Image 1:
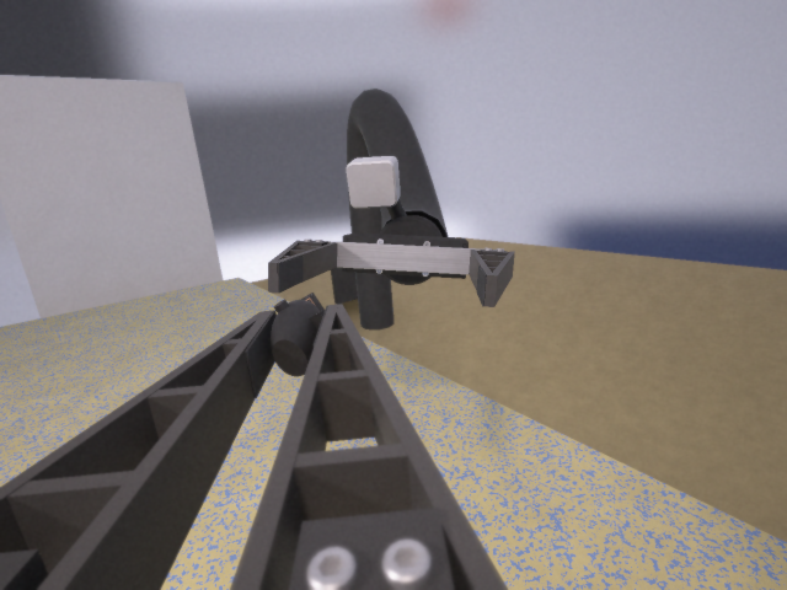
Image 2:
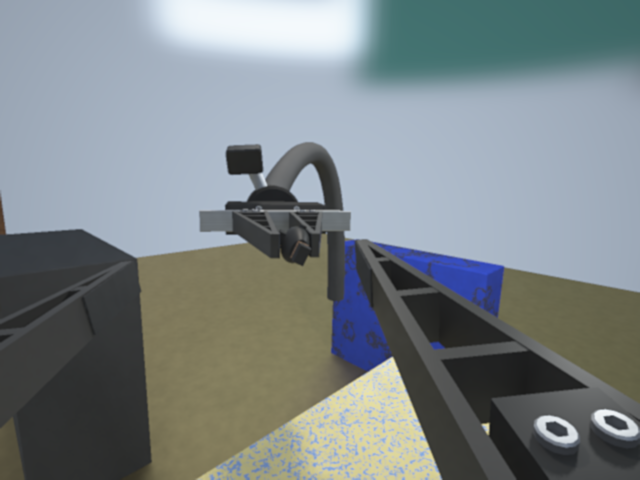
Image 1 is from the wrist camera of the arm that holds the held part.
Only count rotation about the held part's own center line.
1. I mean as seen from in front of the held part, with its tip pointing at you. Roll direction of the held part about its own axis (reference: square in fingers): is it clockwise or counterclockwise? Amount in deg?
Clockwise, 25°
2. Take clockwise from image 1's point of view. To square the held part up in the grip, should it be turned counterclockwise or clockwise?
Clockwise
